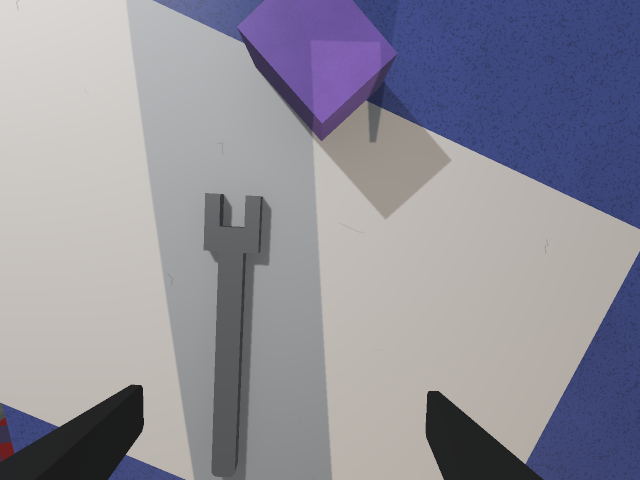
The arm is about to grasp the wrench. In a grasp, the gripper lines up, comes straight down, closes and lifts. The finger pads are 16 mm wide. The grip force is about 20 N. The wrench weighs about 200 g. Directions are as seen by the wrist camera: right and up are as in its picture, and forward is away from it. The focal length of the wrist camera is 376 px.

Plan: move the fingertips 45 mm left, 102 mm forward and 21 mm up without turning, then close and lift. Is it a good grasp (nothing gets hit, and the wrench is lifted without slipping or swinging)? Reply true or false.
true

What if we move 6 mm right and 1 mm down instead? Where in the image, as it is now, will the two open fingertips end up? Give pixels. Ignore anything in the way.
(161, 410) and (444, 416)

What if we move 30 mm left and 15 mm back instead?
(19, 428) and (339, 434)

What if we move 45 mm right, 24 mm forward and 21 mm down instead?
(284, 432) and (522, 437)

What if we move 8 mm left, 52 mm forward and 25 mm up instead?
(177, 305) and (378, 309)
